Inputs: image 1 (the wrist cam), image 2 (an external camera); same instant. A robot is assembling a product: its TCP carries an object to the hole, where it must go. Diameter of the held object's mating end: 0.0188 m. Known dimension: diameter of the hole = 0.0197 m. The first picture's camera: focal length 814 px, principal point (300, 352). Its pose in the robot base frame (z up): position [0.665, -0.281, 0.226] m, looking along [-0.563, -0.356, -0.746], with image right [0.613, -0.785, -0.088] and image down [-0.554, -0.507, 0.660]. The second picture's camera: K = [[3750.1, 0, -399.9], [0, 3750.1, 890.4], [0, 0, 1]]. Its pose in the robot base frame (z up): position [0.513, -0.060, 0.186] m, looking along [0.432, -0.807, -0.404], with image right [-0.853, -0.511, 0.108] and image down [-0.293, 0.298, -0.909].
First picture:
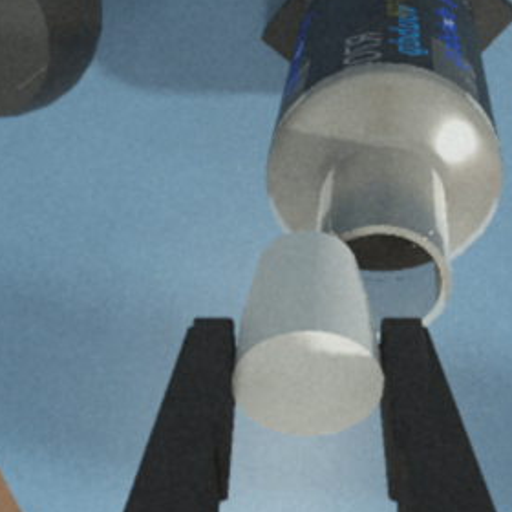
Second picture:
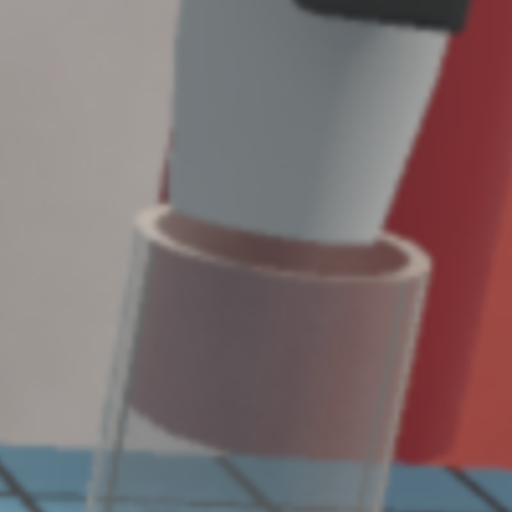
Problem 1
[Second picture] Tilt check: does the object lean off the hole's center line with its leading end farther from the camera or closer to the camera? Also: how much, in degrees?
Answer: 6° closer
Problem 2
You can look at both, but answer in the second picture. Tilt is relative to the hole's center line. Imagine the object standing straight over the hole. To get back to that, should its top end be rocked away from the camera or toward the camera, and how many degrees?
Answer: Toward the camera, 6 degrees.
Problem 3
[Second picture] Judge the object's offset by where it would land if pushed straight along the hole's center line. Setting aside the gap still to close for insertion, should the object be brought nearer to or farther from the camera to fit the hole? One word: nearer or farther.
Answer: farther
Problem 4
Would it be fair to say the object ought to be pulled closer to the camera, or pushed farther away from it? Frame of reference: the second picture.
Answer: pushed
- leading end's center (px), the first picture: (306, 271)
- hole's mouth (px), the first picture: (379, 285)
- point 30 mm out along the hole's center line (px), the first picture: (376, 422)
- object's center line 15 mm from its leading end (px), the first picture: (307, 338)
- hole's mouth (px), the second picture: (282, 240)
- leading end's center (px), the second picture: (271, 222)
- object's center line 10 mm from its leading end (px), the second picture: (299, 83)
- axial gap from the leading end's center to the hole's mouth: 0.40 cm
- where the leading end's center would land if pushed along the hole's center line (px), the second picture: (261, 275)
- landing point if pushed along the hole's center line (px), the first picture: (309, 256)
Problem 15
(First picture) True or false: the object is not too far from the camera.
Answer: True
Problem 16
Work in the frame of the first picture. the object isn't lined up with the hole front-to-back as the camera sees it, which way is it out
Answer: forward, toward the camera
